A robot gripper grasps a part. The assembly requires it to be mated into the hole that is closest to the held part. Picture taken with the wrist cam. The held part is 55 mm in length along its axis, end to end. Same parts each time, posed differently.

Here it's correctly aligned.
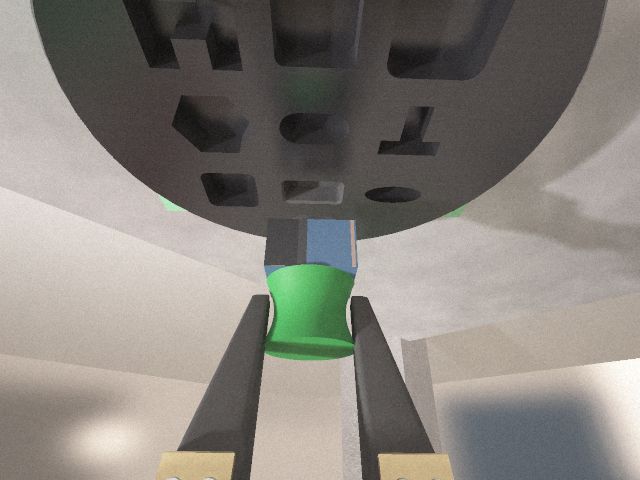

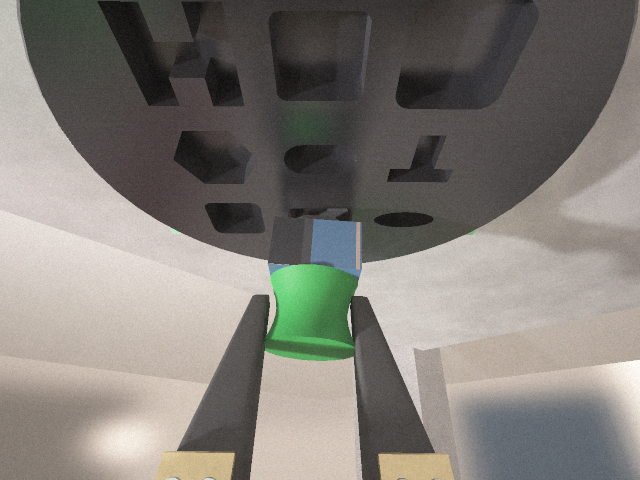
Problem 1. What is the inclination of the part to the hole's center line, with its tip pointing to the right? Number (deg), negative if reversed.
3
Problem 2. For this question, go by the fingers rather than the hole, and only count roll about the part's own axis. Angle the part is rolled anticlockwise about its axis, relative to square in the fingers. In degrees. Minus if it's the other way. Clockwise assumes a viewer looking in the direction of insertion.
0
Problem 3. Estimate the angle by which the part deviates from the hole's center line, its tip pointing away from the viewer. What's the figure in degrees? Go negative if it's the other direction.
0
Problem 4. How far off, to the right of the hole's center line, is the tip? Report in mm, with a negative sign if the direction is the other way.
-0.6
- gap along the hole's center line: 1.6 mm
